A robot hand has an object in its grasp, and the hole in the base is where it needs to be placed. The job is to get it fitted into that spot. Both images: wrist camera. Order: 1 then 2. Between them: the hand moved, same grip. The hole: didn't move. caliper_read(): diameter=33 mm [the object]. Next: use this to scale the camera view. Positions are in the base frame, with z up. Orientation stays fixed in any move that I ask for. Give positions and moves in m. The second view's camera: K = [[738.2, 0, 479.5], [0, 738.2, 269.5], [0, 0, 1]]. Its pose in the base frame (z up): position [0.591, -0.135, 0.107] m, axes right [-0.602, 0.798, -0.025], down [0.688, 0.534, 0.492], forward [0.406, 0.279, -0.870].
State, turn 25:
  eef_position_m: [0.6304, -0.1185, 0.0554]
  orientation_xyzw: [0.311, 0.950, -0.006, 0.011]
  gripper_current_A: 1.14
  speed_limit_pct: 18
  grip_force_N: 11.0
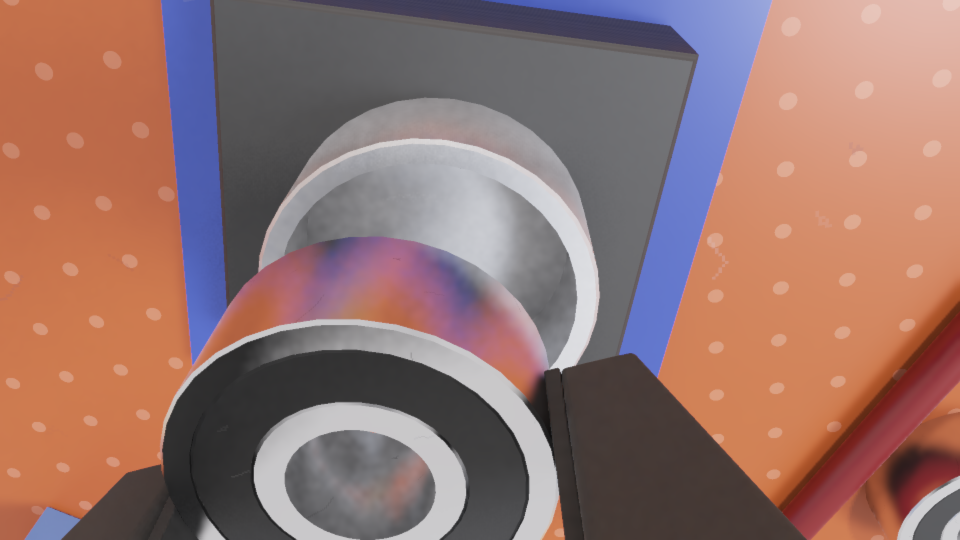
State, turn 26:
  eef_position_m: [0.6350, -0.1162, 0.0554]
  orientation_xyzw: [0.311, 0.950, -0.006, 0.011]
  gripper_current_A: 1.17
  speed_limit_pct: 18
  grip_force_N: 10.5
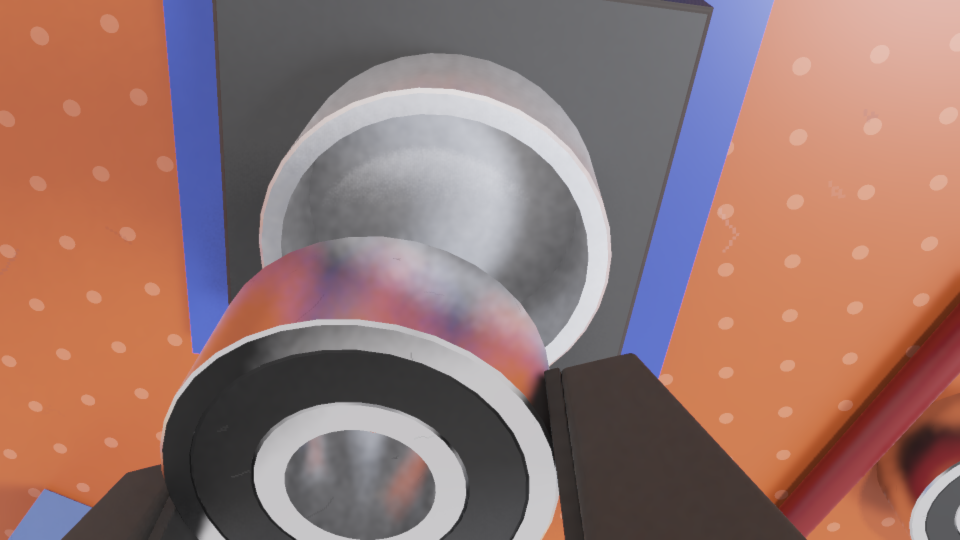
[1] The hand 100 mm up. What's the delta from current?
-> [0.0000, 0.0000, 0.1000]

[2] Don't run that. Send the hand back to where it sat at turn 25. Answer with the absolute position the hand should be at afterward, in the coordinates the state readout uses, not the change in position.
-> [0.6304, -0.1185, 0.0554]
